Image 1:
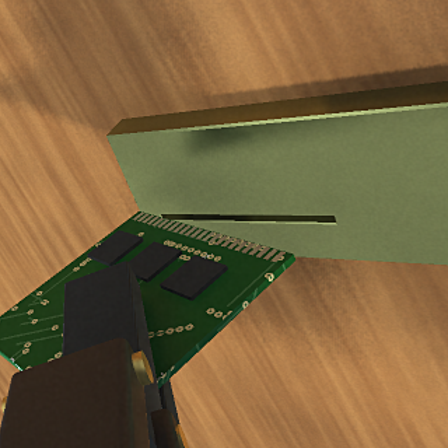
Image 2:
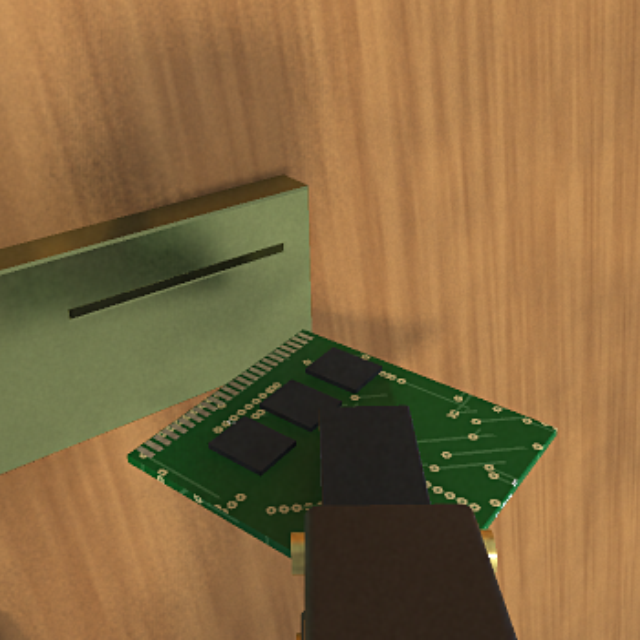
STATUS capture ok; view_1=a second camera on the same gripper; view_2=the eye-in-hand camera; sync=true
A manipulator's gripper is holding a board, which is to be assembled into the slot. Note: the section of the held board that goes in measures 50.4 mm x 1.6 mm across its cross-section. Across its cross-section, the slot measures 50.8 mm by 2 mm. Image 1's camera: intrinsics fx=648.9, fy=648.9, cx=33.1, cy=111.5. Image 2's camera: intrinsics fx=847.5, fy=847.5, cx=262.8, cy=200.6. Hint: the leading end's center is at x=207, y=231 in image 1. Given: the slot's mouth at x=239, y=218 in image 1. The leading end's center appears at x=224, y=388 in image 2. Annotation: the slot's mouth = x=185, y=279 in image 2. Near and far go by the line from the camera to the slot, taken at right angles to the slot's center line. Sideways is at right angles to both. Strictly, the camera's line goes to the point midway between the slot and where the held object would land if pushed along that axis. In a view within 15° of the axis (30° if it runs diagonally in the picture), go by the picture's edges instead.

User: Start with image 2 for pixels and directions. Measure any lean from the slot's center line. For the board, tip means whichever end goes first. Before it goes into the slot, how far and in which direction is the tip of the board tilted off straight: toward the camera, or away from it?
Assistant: 13° toward the camera
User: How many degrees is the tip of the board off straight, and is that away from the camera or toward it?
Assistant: 13°, toward the camera
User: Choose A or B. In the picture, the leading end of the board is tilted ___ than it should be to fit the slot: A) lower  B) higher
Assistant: A
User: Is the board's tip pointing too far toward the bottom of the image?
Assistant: Yes
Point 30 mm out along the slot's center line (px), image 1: x=194, y=292
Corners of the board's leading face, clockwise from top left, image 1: x=140, y=211, x=292, y=252, x=294, y=259, x=142, y=215
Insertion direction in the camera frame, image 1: [0.57, -0.50, 0.65]
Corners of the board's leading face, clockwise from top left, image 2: x=128, y=452, x=300, y=330, x=300, y=336, x=129, y=460
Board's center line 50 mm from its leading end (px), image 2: x=465, y=501
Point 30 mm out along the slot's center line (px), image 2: x=264, y=336
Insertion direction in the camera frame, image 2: [-0.55, -0.27, 0.79]
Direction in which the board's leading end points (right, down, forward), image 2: [-0.78, -0.23, 0.58]
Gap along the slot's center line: 0.023 m
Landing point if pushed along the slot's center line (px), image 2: x=169, y=340
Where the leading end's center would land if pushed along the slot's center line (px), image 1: x=241, y=179
